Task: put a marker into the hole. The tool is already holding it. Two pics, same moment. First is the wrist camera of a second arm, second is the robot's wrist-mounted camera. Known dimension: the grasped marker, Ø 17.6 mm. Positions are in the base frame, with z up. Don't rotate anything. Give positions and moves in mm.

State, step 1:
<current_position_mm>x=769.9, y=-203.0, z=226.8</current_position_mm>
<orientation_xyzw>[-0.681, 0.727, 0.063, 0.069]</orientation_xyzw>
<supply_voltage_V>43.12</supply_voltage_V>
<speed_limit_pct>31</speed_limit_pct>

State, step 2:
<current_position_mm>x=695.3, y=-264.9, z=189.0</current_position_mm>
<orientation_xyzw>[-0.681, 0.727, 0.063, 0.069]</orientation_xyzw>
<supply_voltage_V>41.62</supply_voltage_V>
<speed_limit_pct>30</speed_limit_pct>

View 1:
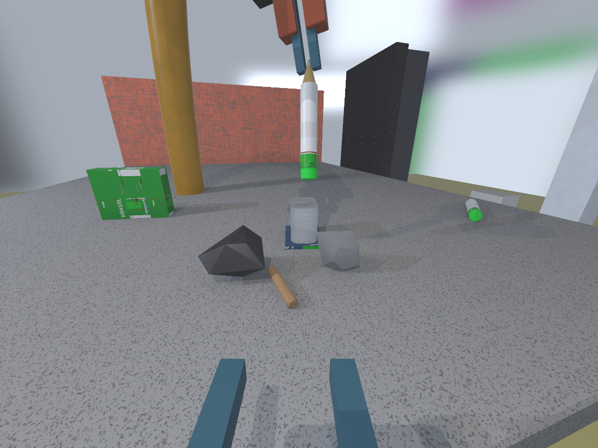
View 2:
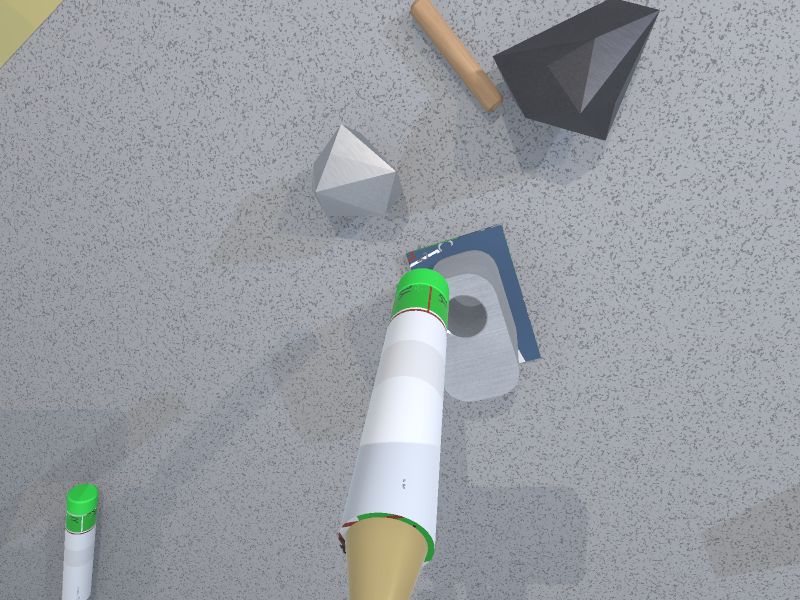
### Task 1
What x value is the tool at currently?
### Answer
695.3
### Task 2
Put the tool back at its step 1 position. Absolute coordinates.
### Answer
x=769.9, y=-203.0, z=226.8
